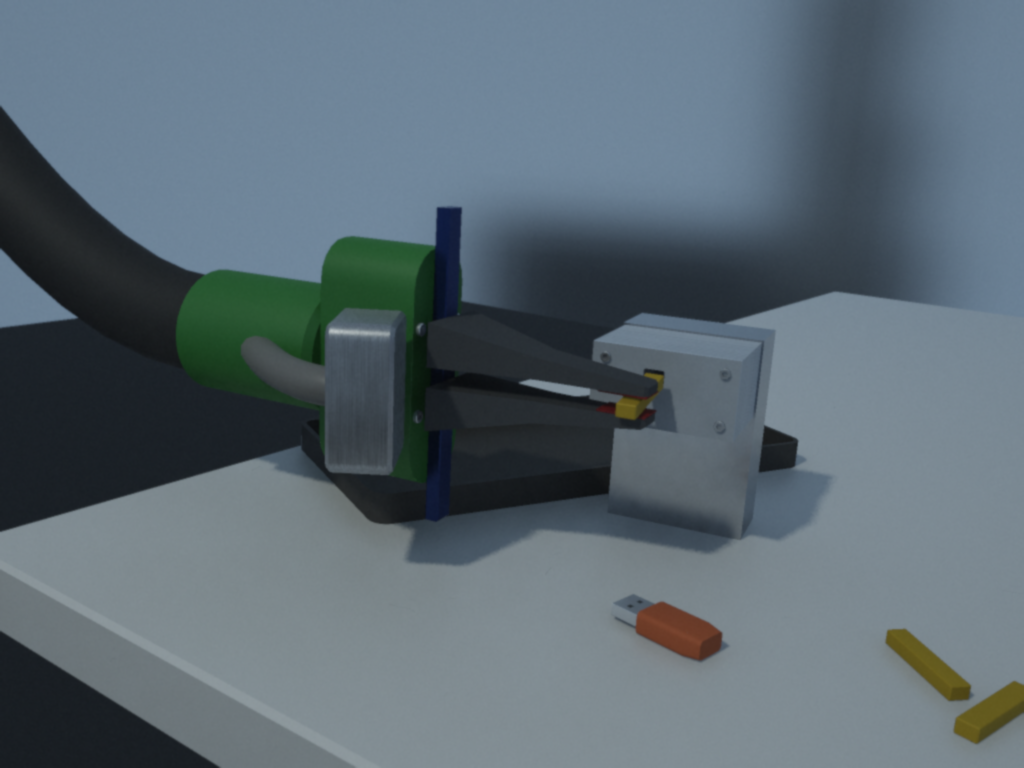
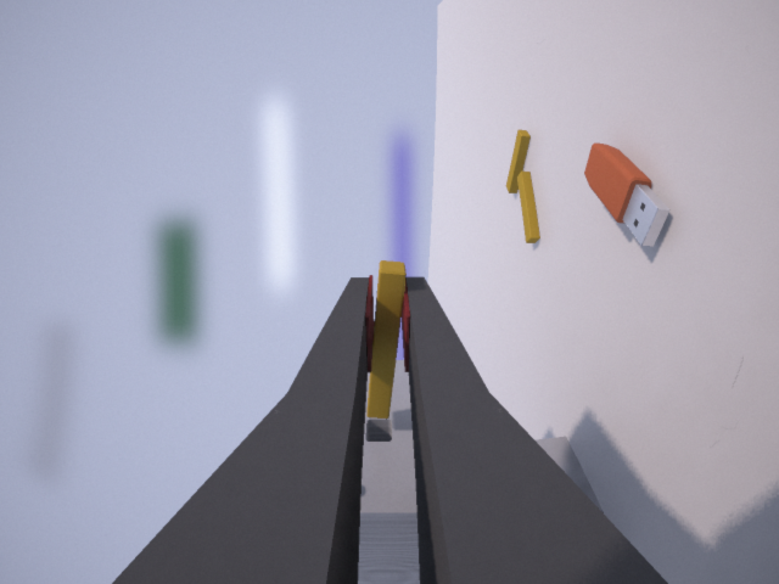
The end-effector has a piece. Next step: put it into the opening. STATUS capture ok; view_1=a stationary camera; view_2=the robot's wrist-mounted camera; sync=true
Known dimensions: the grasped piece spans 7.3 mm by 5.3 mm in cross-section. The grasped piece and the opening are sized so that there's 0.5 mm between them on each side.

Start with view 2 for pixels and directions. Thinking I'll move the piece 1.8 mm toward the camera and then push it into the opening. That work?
No. Tilt the piece's tail end 6° left, pivoting on its leading end. Then make that move, and push it straight in.
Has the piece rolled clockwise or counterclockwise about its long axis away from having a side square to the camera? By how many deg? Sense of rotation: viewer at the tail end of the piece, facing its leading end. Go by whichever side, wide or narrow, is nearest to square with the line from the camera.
counterclockwise, 3°
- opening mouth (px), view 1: (653, 377)
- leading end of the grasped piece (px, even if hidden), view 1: (654, 380)
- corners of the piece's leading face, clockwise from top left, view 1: (646, 373), (663, 376), (662, 387), (645, 384)
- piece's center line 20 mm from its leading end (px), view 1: (639, 396)
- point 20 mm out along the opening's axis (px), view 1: (638, 388)
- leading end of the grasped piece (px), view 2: (377, 409)
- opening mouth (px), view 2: (379, 430)
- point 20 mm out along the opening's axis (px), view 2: (377, 363)
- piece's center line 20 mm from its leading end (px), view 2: (385, 338)
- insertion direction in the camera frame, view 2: [0.01, 0.92, 0.38]
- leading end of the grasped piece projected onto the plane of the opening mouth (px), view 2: (378, 425)
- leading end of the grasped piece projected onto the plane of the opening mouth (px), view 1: (658, 377)
